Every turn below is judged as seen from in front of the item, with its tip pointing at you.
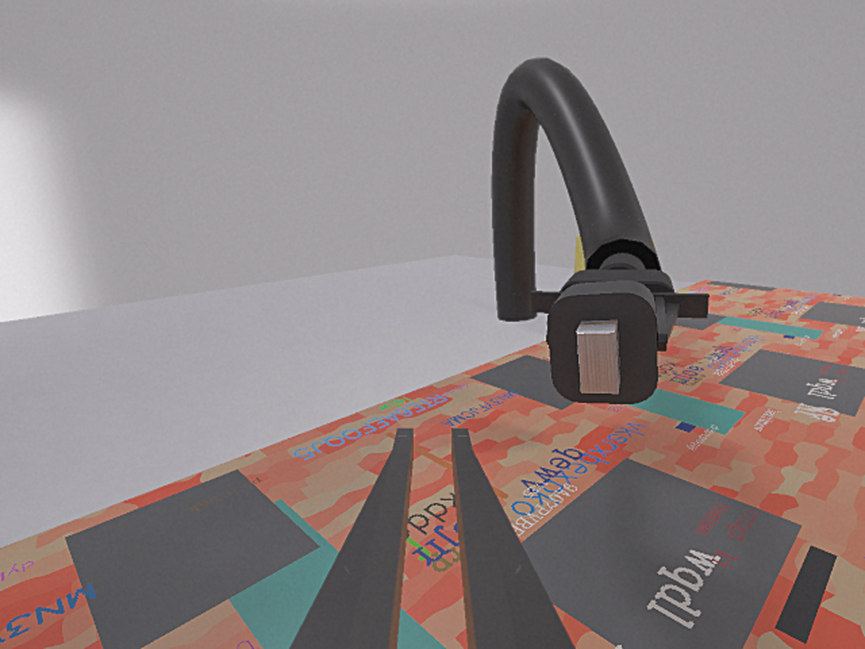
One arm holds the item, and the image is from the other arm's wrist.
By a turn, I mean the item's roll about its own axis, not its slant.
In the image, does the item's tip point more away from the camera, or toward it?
toward
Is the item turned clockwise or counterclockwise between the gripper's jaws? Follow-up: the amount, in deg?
5° counterclockwise
